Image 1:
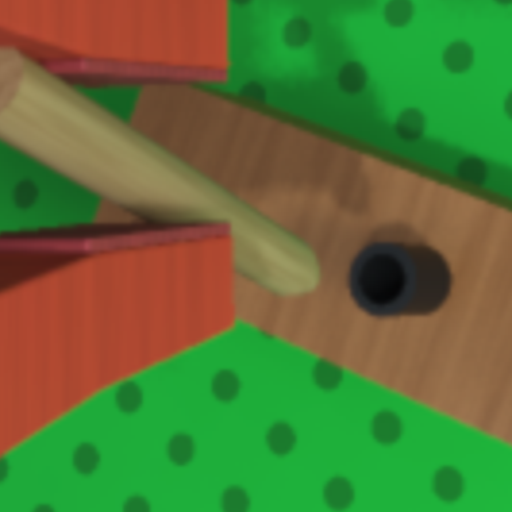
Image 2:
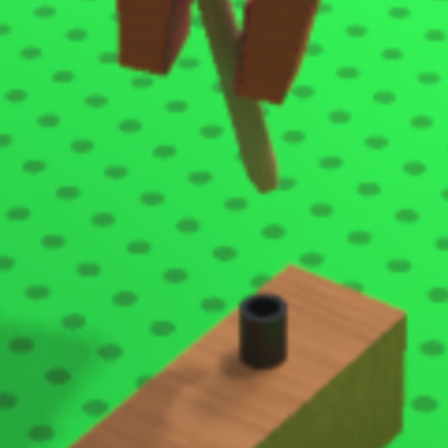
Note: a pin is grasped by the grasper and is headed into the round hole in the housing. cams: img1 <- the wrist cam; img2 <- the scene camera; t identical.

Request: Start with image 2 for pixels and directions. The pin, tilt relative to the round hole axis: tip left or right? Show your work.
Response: Tip at (267, 188)
30 mm back along its center line: (224, 39)
If it were straight, that would be at (267, 42)
The difference has a component of 42.7 px left
At about 5.85 px/mm, that's 42.7 / 5.85 = 7.3 mm
Its rear end leans asin(7.3 / 30) = 14° that way, so its tip points right
So: Right

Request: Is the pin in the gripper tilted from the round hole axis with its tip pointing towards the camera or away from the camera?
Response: Towards

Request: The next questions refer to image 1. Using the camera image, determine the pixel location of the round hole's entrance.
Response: (382, 279)

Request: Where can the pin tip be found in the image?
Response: (304, 276)

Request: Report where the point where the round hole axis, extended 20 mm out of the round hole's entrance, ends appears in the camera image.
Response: (300, 276)

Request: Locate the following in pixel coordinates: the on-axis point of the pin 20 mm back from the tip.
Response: (202, 214)

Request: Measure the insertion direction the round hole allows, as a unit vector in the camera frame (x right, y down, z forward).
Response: [0.32, 0.11, 0.94]

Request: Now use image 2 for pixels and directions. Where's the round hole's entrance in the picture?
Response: (263, 307)

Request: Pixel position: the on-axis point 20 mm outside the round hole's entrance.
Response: (263, 216)

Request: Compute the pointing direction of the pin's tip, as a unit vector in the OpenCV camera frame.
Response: [0.26, 0.81, 0.53]

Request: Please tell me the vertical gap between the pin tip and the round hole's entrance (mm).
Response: 24.1

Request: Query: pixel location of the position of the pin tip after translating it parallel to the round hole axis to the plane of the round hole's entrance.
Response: (267, 298)

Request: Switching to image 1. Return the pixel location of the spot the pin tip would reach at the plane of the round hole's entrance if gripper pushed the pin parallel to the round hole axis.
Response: (403, 279)
